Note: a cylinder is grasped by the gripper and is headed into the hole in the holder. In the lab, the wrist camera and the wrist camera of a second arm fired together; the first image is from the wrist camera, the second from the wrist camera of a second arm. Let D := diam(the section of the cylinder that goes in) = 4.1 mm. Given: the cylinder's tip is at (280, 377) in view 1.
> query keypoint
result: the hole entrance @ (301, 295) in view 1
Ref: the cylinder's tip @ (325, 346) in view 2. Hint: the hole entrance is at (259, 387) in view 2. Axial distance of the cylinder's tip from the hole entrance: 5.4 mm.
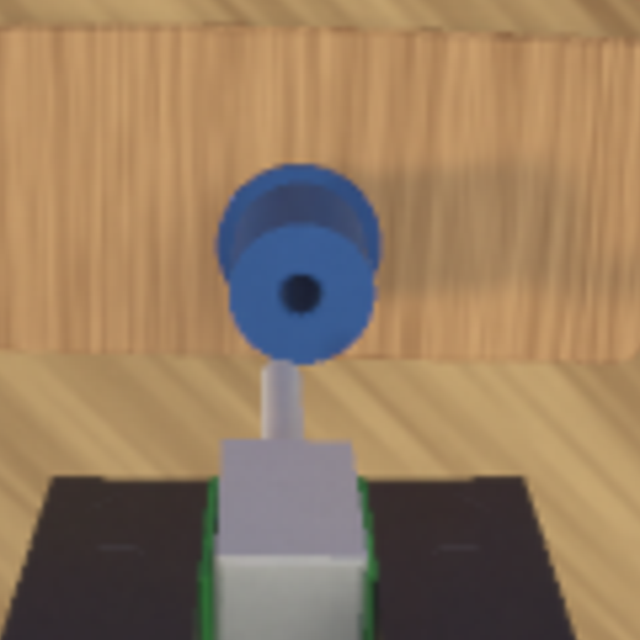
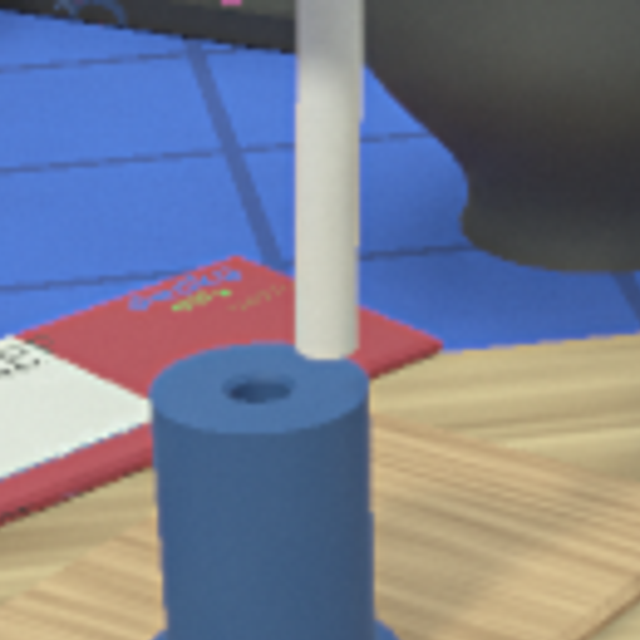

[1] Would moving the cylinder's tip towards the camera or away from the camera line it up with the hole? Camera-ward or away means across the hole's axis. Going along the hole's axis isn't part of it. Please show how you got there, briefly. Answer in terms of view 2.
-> View 2: tip at (325, 346), hole at (259, 387)
View 1: tip at (280, 377), hole at (301, 295)
Let g be the gap along the axis, d the offset away from view 2's camera, and s the offset to the right in view 2
s ≈ 4.7 mm
In view 2 it looks 2.4 mm out along the axis: 0.92 g + 0.4 d = 2.4
In view 1 it looks -2.6 mm across the axis (right is positive): 0.84 d + 0.55 s = -2.6
Solving: g = 5.3 mm, d = -6.2 mm
So: away
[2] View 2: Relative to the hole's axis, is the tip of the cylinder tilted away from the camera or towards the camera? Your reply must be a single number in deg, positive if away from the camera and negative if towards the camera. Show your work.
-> If it were straight, the cylinder would be seen about 67° from end-on
It's seen about 66° from end-on
Its tail end leans 67 - 66 = 1° towards the camera, so its tip points away from the camera
So: 1
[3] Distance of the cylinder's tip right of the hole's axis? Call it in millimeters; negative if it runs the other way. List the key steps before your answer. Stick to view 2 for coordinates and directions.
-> Tip at (325, 346), hole at (259, 387)
Gap along the axis ≈ 5.4 mm
Pushed straight in, it lands at (328, 421)
Its miss has a component of 67.5 px right
Scale that way ≈ 14.48 px/mm
Offset = 67.5 / 14.48 = 4.7 mm
So: 4.7
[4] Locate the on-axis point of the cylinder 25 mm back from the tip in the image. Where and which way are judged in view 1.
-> (284, 479)
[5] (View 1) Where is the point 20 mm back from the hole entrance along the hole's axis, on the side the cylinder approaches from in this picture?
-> (304, 353)
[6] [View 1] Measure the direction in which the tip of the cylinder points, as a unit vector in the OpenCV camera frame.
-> [-0.02, -0.33, 0.94]
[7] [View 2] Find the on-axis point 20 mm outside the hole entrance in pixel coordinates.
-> (245, 100)
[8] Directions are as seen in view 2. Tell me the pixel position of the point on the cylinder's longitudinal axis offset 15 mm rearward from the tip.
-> (328, 125)
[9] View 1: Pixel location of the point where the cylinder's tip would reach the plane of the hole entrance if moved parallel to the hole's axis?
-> (280, 361)
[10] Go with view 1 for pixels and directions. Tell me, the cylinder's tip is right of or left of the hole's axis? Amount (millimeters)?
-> 2.4 mm left
